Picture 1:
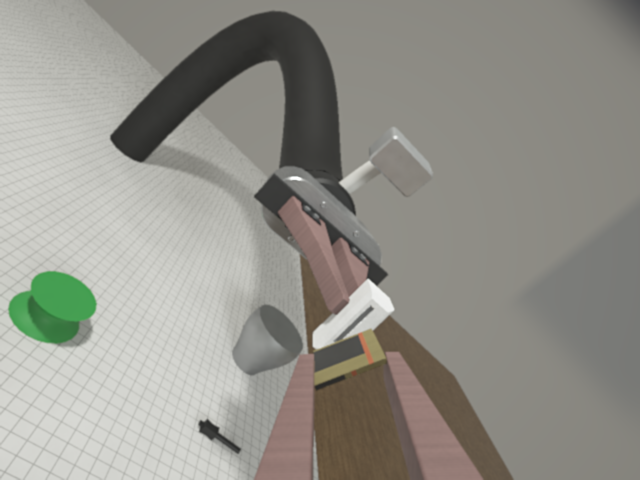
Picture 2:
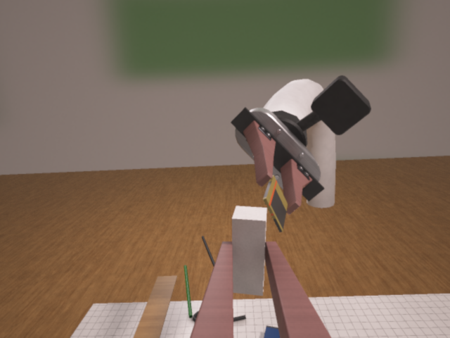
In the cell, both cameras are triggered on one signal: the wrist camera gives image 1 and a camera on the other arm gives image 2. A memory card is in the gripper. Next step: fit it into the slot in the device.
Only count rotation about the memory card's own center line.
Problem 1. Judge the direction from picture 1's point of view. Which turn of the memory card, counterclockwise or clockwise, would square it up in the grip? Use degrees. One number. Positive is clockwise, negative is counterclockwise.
20
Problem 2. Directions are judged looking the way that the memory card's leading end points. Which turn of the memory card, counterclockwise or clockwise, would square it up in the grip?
clockwise
